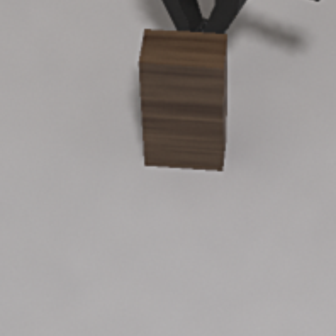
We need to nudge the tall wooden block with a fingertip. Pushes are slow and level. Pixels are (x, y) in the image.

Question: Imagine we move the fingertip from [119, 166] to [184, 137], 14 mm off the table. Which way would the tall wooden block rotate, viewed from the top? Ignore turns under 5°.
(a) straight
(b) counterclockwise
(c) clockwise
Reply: c
